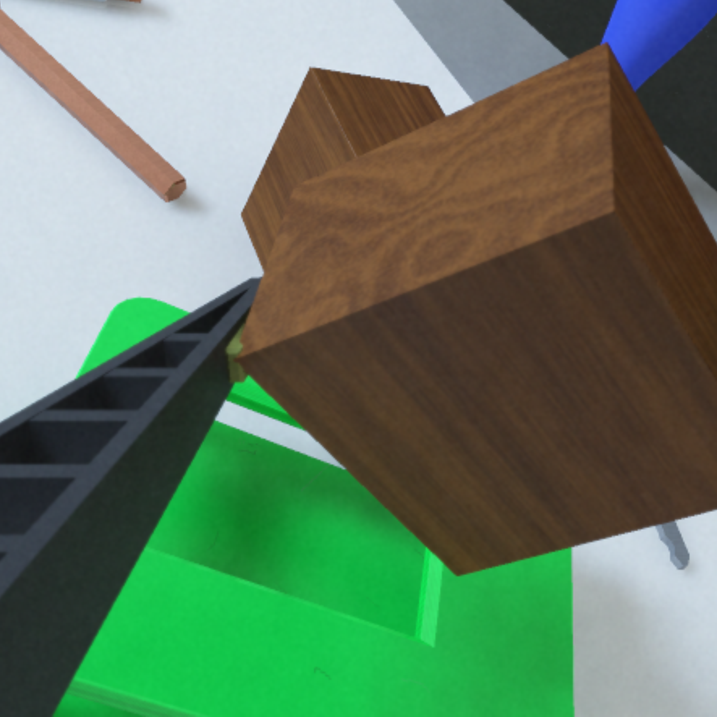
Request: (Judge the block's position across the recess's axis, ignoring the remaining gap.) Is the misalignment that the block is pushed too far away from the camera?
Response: No

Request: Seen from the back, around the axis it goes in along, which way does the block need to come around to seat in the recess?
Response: Clockwise

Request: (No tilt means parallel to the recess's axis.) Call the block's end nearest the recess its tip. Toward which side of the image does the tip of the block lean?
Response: Left
